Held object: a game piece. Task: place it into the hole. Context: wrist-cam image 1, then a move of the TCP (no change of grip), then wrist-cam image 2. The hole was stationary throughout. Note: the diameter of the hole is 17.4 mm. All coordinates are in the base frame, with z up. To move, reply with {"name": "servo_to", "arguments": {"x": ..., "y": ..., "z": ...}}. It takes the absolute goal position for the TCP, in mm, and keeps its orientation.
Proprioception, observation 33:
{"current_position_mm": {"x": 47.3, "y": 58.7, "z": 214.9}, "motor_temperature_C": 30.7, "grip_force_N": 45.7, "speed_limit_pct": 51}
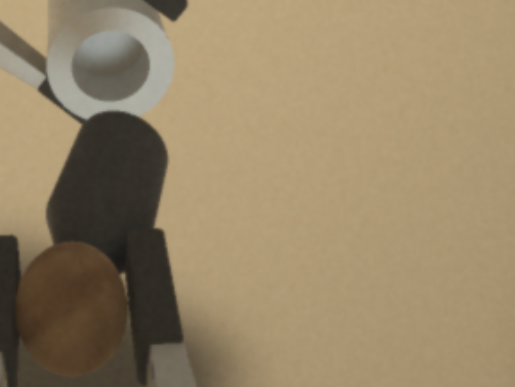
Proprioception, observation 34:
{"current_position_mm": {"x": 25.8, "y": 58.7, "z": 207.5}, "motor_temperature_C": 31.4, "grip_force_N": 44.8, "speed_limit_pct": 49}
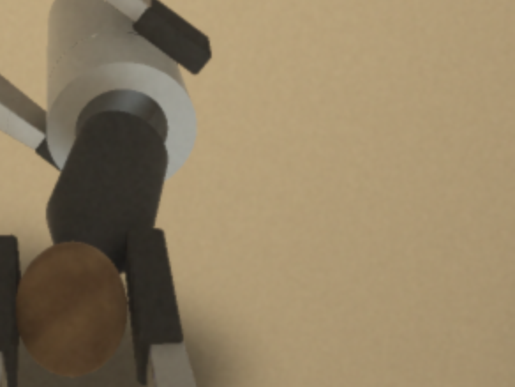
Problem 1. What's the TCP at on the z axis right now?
207.5 mm

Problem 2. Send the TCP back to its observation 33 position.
{"name": "servo_to", "arguments": {"x": 47.3, "y": 58.7, "z": 214.9}}
